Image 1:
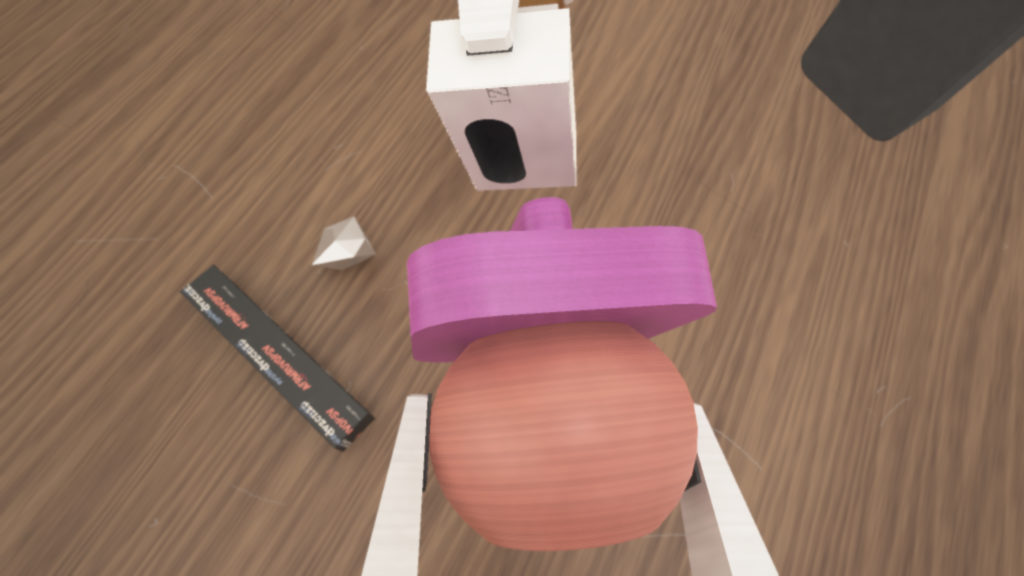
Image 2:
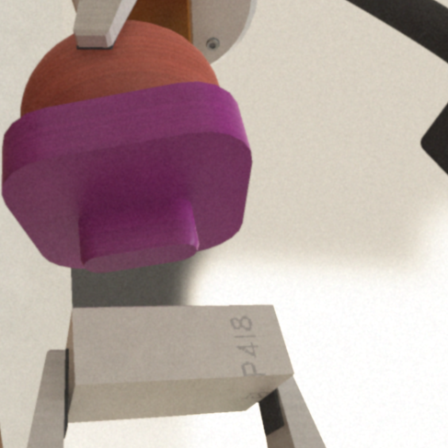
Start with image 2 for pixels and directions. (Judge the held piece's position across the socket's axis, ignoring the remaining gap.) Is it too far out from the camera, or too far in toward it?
Too far in toward the camera, 9 mm.

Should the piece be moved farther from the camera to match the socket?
Yes

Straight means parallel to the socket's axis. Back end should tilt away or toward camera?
away

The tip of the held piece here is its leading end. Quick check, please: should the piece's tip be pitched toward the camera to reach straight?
Yes

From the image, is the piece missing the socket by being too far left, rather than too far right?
No

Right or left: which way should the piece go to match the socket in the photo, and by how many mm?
Left, 2 mm

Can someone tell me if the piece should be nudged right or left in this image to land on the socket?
It should be nudged left.
